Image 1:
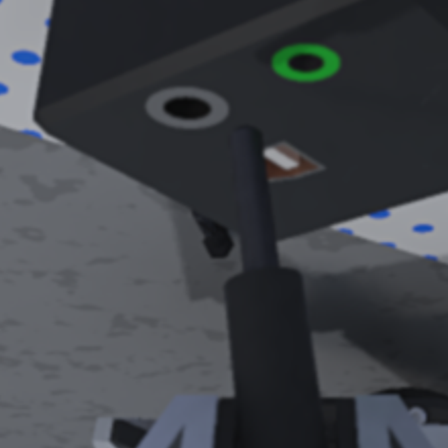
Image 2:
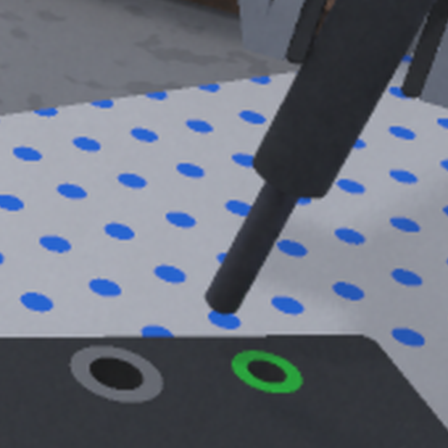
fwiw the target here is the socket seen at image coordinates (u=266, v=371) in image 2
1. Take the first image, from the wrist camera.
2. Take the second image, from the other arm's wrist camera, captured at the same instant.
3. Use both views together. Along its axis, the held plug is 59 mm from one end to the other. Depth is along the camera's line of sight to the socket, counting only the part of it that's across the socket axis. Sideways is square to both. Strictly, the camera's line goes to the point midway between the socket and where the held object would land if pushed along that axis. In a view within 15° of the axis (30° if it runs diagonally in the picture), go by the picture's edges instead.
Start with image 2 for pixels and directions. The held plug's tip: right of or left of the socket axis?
left
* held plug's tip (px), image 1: (244, 131)
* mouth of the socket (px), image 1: (306, 62)
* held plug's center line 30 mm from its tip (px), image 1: (278, 400)
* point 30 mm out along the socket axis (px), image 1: (306, 317)
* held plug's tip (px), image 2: (219, 306)
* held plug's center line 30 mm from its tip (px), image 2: (341, 79)
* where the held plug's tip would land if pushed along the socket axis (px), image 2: (200, 361)
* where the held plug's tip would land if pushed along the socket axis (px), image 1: (246, 74)
